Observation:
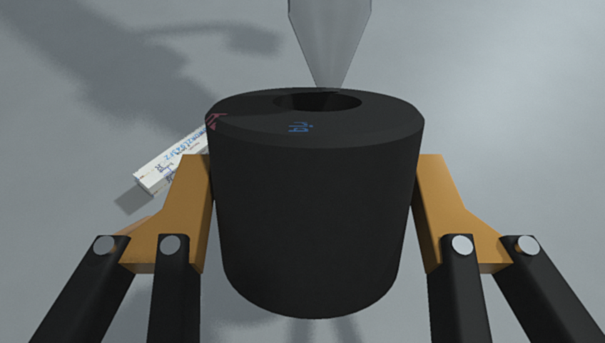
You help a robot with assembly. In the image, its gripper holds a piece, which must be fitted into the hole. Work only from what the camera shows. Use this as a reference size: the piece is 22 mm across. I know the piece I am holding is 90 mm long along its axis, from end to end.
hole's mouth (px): [316, 100]
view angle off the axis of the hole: 78°
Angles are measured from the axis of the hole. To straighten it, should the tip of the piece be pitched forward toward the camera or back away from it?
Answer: The tip should be pitched back away from the camera.
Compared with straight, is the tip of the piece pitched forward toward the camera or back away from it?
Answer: The tip is pitched forward toward the camera.
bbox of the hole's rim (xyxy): [272, 92, 362, 111]
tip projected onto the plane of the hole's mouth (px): [328, 100]
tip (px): [328, 92]
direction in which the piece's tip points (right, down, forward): [0.01, 0.99, 0.15]
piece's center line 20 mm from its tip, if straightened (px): [332, 10]
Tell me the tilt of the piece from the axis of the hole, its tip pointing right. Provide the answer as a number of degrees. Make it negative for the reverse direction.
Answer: +2
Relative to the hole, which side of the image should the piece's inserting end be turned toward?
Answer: Left
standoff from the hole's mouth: 2.3 mm
